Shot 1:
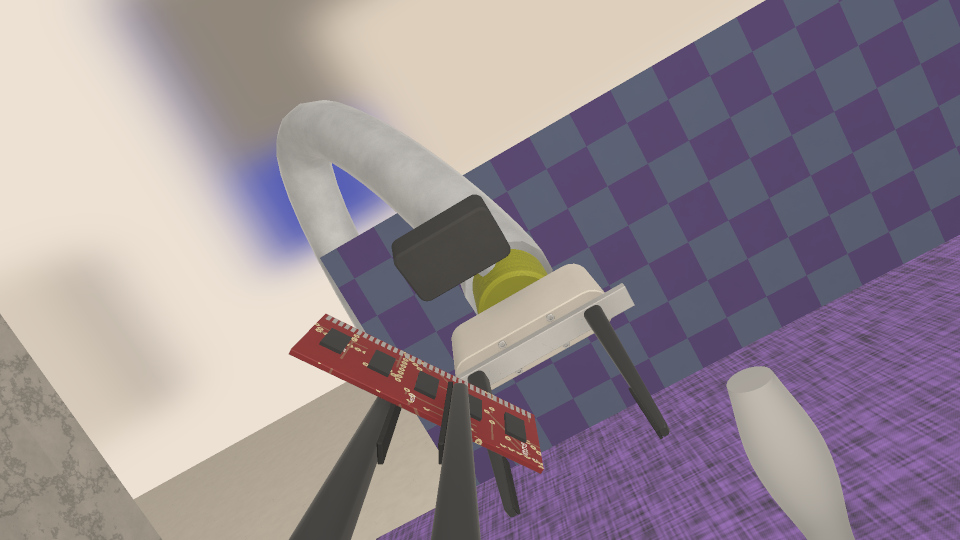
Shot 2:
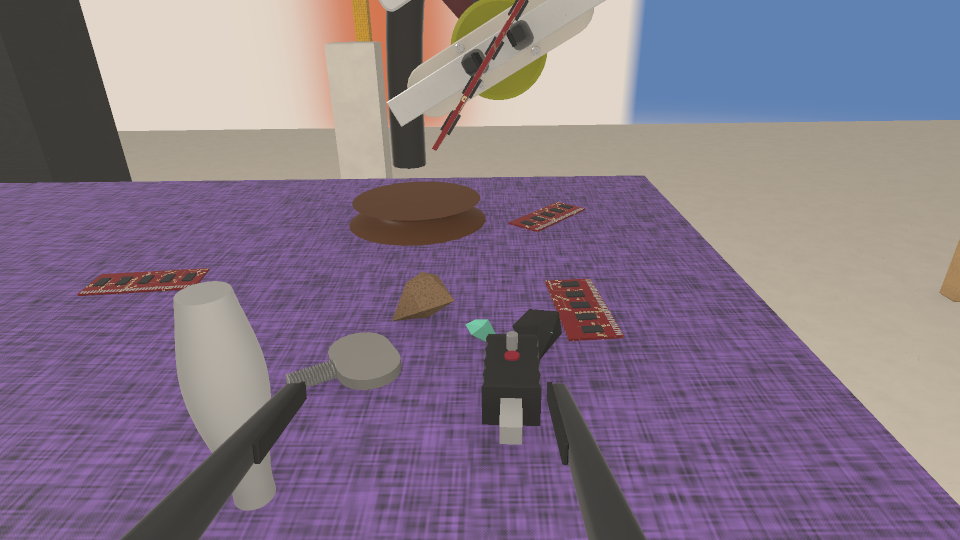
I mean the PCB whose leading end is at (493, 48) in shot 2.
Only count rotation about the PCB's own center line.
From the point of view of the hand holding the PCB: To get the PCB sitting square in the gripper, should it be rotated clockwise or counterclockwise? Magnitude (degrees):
28 degrees counterclockwise
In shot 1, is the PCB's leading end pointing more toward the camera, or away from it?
away
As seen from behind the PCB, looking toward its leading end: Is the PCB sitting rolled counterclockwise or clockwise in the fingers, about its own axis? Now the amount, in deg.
28 degrees clockwise
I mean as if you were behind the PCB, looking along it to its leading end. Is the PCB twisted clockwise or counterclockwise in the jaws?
clockwise
